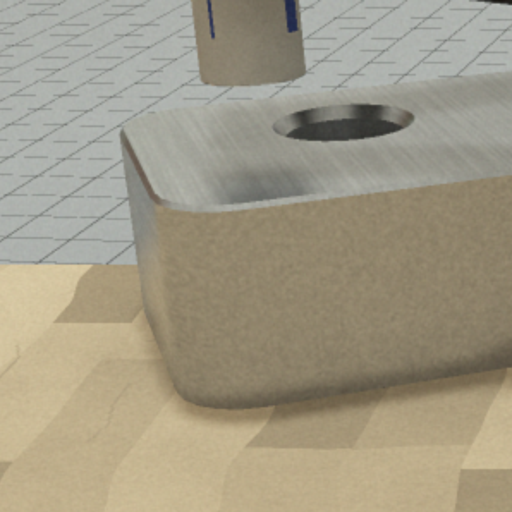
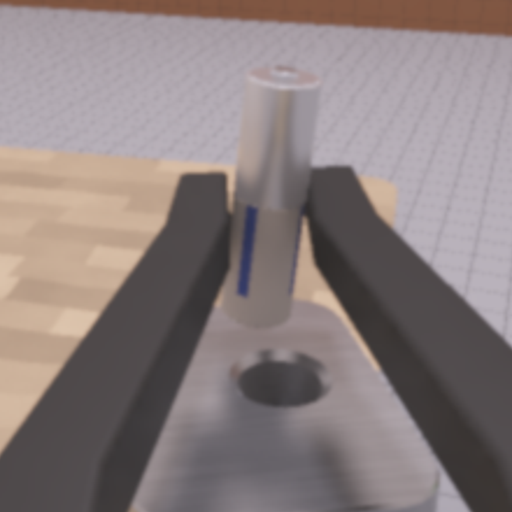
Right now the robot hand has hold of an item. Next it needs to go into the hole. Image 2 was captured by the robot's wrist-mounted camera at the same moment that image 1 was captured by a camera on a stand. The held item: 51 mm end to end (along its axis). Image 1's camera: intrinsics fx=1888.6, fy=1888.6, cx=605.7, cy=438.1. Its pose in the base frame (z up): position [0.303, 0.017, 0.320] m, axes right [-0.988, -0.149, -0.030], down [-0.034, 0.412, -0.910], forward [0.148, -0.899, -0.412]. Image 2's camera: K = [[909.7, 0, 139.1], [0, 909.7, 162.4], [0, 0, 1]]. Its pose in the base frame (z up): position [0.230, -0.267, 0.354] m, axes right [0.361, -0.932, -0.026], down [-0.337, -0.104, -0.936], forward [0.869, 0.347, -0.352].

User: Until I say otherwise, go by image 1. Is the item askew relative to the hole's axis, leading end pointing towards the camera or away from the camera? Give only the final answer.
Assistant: Towards

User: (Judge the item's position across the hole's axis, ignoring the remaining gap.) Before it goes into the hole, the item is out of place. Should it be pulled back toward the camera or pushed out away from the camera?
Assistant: Pushed out

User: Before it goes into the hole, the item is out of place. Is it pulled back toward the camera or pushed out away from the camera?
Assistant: Pulled back

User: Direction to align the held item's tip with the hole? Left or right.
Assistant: Right

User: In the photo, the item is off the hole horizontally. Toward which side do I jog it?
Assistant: The right side
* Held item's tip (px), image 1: (253, 79)
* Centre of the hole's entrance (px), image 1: (343, 122)
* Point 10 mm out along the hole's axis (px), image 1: (337, 51)
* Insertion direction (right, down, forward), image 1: [0.03, 0.91, 0.41]
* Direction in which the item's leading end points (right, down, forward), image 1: [0.05, 0.94, 0.33]
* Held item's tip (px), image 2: (255, 311)
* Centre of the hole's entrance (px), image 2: (280, 376)
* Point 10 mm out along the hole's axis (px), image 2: (281, 332)
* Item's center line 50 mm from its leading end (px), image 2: (284, 76)
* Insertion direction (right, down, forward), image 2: [0.03, 0.94, 0.35]
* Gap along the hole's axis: 7.9 mm
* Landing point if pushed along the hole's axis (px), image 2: (254, 344)
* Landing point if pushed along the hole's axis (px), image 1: (260, 135)
